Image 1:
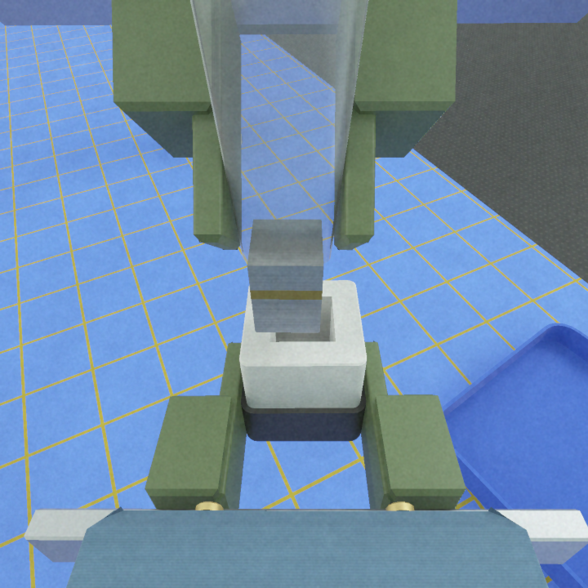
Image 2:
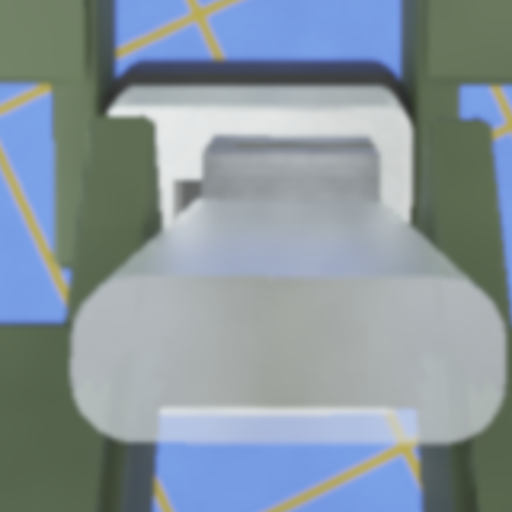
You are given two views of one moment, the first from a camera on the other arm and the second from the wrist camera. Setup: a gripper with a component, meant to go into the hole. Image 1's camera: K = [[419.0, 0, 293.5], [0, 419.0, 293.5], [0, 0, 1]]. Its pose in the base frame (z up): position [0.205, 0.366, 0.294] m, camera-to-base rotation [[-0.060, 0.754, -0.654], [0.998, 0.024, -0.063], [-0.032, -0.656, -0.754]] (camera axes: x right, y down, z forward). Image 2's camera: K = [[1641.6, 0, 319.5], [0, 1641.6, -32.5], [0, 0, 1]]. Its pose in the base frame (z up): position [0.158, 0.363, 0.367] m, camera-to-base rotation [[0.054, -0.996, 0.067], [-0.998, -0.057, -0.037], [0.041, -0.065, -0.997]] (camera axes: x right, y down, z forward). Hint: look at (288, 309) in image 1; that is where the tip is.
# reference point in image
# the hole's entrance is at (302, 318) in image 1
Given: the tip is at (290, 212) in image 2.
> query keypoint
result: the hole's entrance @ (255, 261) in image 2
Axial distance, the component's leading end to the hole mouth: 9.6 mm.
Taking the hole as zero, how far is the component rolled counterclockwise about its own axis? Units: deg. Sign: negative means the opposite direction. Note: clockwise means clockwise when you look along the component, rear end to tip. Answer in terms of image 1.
0
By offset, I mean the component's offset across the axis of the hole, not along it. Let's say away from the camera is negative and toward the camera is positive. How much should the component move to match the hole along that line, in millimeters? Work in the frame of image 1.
-6.4 mm
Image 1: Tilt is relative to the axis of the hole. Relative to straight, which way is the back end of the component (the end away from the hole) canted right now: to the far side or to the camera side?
Camera side
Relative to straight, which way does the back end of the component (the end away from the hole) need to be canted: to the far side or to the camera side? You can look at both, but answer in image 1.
Far side
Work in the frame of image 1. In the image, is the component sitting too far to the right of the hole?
No
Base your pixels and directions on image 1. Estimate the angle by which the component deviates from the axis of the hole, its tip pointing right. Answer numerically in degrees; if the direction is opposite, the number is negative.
-1
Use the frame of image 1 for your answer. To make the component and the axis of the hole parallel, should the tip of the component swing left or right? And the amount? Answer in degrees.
1° right
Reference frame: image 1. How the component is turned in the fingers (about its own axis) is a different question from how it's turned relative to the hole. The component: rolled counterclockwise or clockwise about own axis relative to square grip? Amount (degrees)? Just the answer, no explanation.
0°
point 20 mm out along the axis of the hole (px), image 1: (301, 254)
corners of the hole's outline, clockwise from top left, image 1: (272, 296), (331, 296), (335, 341), (269, 342)
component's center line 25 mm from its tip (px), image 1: (285, 218)
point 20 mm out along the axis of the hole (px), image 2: (253, 315)
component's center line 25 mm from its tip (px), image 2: (290, 253)
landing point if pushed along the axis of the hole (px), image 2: (289, 193)
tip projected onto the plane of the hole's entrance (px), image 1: (289, 337)
